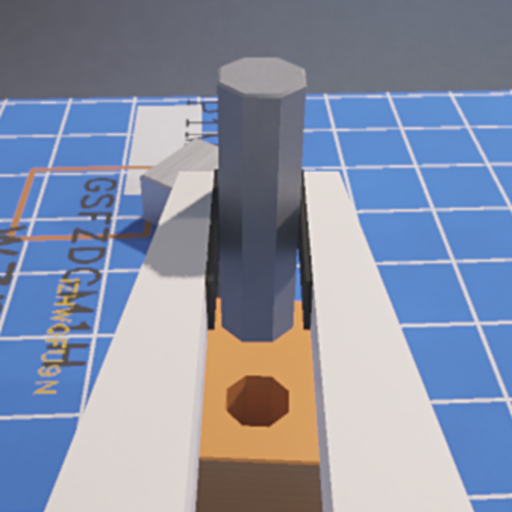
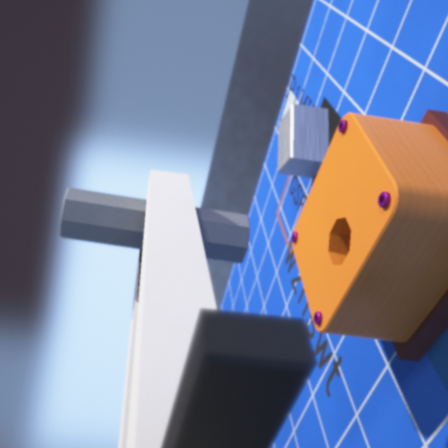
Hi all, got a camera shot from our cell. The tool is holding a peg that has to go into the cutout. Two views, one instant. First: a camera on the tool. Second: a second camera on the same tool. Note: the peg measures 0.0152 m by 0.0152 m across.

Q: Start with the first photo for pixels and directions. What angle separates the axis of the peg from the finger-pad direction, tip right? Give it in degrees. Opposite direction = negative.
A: -1

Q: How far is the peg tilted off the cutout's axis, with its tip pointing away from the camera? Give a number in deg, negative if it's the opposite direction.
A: -1

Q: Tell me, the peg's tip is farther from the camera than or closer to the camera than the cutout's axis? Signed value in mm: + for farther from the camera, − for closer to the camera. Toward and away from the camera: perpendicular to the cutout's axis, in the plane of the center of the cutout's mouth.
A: -6

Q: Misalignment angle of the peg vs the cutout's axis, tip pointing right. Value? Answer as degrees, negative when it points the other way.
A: -1
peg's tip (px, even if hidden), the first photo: (257, 318)
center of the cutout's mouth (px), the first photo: (257, 400)
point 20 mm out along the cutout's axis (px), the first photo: (257, 342)
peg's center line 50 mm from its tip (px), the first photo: (261, 109)
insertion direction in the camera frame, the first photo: [-0.01, 0.82, 0.58]
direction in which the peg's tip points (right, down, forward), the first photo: [-0.01, 0.83, 0.56]
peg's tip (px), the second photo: (243, 240)
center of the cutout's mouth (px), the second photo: (339, 241)
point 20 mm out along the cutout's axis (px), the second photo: (280, 233)
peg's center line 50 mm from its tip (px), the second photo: (86, 216)
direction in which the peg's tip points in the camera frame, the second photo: [0.99, 0.15, 0.06]
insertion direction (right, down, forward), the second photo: [0.99, 0.13, 0.08]
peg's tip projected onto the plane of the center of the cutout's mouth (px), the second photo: (343, 253)
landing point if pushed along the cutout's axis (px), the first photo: (256, 419)

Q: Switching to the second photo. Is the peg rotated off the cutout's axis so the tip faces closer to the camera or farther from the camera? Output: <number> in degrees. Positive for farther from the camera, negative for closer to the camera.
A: -1

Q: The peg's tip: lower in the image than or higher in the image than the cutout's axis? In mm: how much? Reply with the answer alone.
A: lower, 4 mm

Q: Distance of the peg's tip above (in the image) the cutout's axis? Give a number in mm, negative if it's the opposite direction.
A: -4
